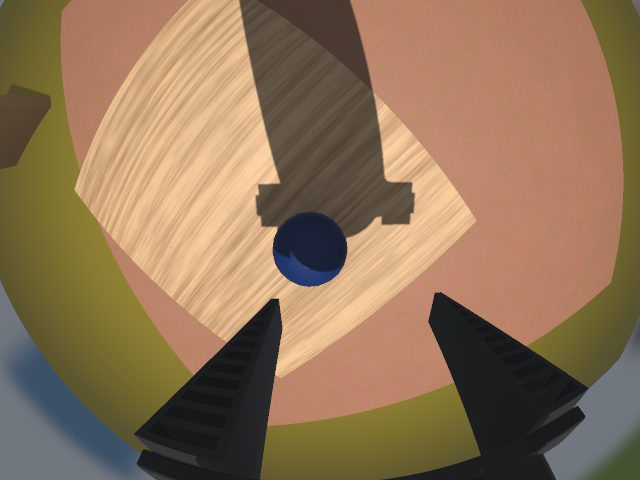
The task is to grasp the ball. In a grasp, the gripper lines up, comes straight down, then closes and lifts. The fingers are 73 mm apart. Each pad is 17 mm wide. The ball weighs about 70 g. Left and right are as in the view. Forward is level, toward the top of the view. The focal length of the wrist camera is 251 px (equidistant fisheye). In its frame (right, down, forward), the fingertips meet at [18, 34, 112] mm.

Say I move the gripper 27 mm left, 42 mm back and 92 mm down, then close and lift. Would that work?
No.

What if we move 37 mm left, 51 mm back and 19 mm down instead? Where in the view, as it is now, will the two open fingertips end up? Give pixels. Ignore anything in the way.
[237, 354] and [348, 357]

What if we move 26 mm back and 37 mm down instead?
[292, 312] and [403, 308]

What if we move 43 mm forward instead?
[273, 225] and [447, 223]

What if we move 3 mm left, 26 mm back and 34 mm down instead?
[286, 315] and [400, 311]
